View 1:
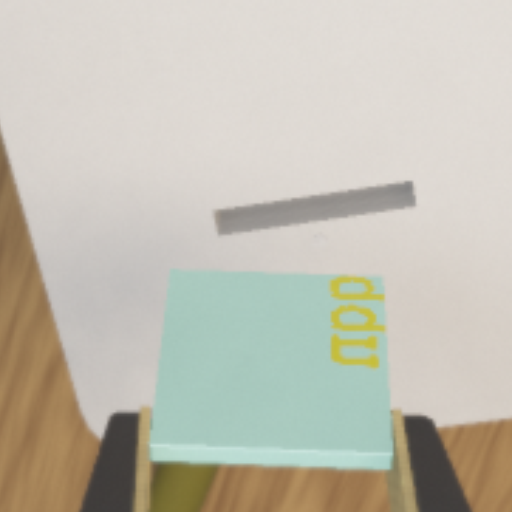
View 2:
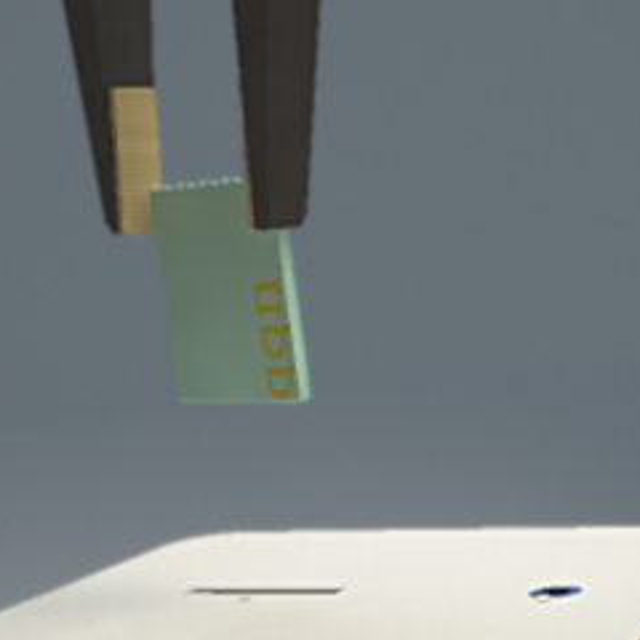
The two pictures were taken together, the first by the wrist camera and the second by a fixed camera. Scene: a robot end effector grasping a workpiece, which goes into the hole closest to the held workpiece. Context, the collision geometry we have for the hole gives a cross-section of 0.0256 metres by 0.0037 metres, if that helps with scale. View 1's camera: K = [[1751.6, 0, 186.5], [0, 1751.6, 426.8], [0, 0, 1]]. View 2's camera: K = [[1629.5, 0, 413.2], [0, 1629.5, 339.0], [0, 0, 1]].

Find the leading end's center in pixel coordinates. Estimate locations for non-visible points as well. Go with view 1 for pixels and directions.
(276, 279)
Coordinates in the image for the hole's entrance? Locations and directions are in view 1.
(314, 208)
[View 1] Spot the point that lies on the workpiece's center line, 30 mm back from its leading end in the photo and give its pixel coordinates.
(270, 445)
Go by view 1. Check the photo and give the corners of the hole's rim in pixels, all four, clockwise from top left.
(212, 210), (413, 180), (416, 206), (218, 236)
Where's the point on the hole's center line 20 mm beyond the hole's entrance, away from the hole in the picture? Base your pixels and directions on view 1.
(312, 287)
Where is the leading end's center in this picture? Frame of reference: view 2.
(243, 399)
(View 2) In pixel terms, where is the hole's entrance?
(262, 590)
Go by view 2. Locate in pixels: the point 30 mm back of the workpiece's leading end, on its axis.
(214, 196)
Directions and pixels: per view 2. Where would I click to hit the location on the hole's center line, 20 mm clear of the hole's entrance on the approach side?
(247, 453)
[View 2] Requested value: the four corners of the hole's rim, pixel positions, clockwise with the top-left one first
(180, 593), (194, 587), (347, 588), (335, 594)
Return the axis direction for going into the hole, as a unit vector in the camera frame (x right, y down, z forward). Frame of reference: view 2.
[0.10, 0.99, 0.07]
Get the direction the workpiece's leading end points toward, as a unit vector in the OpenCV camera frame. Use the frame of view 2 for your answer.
[0.13, 0.98, 0.13]
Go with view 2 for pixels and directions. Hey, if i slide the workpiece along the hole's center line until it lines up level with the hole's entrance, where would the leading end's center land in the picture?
(263, 581)
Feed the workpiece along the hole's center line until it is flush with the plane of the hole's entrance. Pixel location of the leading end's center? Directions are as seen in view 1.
(282, 172)
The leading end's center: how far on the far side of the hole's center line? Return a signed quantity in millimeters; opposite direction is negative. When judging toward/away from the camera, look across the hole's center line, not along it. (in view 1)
-4.9
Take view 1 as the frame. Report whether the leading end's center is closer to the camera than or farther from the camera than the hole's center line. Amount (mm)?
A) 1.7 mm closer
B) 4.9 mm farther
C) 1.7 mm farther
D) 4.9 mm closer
D
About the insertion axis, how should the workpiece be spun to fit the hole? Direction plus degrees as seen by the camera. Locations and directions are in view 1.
CCW 12°
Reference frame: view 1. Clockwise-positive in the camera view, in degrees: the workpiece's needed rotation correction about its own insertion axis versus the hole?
-12°
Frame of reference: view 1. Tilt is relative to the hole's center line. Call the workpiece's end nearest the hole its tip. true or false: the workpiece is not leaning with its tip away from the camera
true
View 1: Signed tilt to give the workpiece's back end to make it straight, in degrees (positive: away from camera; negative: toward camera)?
-4°
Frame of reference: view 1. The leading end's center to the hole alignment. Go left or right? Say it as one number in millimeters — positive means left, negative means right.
-4.2
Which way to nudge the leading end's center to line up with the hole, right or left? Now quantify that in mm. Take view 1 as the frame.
right, 4.2 mm
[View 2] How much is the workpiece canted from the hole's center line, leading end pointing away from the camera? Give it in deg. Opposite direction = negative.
3
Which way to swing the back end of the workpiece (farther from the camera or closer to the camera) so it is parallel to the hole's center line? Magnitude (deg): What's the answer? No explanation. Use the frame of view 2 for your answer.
farther, 3°
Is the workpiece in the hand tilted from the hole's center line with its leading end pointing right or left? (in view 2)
right
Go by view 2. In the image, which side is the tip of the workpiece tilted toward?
Right
